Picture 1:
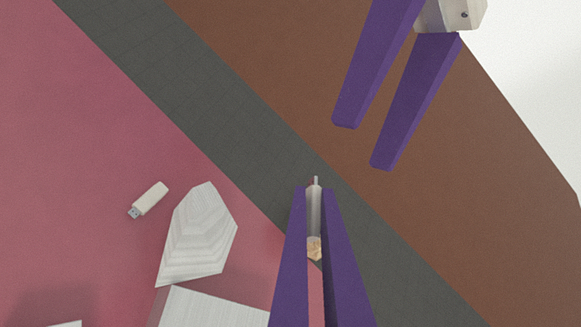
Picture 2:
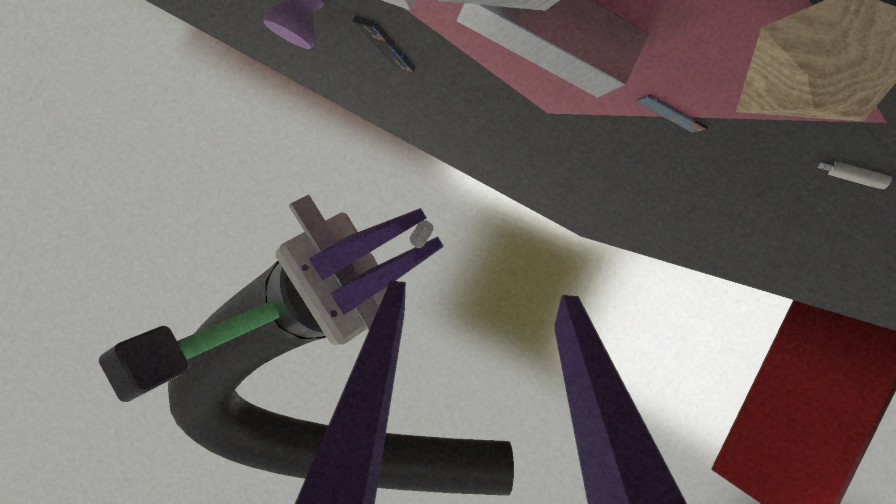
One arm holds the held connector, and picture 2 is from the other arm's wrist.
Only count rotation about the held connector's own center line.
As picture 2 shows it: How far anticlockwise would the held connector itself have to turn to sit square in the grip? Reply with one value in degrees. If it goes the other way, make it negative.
-26
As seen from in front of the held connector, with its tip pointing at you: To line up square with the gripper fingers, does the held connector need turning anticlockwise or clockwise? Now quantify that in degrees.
26° clockwise
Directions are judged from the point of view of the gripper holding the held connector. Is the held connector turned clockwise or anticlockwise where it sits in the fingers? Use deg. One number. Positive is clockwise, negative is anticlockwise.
26
